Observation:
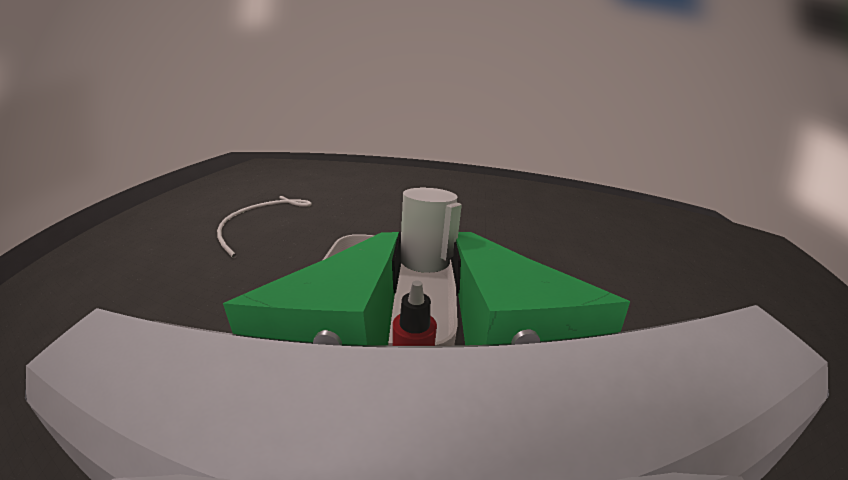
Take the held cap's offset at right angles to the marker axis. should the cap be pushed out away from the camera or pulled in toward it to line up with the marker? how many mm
pushed out away from the camera, 11.3 mm
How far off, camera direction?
11.3 mm too close to the camera.
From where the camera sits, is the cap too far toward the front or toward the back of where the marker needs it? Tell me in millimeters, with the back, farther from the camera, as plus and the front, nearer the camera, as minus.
-11.3 mm
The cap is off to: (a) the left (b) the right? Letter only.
b
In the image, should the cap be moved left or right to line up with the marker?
Left
